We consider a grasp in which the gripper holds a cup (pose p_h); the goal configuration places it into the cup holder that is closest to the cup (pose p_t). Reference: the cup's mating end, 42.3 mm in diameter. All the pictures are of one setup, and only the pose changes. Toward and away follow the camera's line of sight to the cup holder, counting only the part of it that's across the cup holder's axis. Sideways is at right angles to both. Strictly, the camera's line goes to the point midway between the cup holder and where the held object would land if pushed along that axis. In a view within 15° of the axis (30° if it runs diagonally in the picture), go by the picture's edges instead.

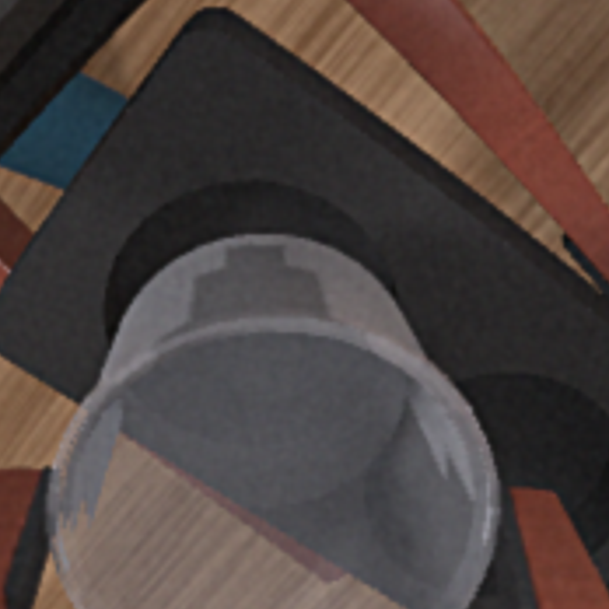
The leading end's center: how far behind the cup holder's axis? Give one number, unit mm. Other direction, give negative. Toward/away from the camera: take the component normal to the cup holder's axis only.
-2.3
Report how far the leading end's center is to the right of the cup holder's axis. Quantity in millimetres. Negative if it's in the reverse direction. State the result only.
+2.6

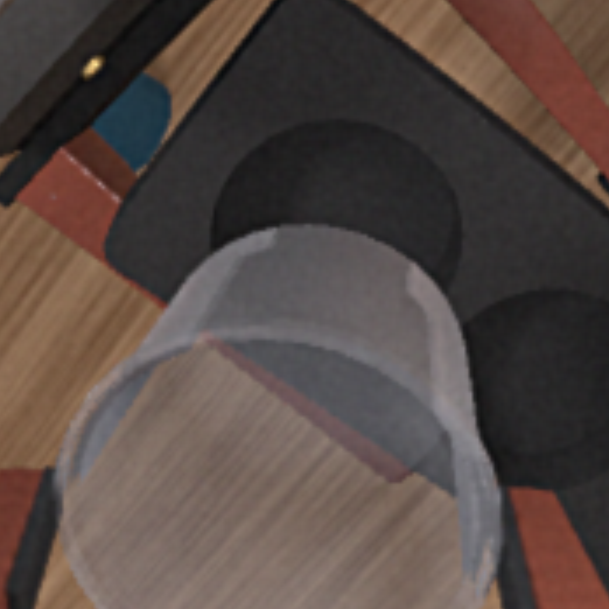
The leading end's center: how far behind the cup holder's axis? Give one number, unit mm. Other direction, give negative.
-4.7
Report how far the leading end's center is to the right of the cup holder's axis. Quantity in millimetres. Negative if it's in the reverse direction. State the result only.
-4.5

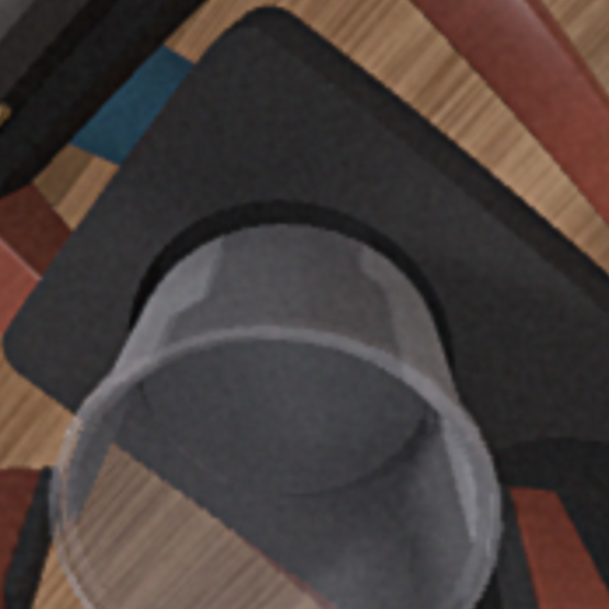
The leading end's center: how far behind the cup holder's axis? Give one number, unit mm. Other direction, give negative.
0.0
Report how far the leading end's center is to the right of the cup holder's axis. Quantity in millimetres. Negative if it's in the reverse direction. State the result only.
+0.4

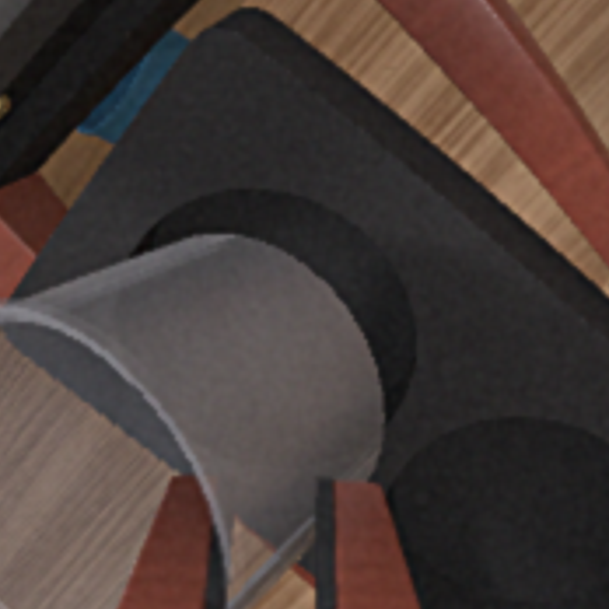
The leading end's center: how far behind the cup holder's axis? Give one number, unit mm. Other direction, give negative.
-2.7
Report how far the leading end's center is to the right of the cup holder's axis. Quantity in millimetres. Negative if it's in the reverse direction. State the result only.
+1.2
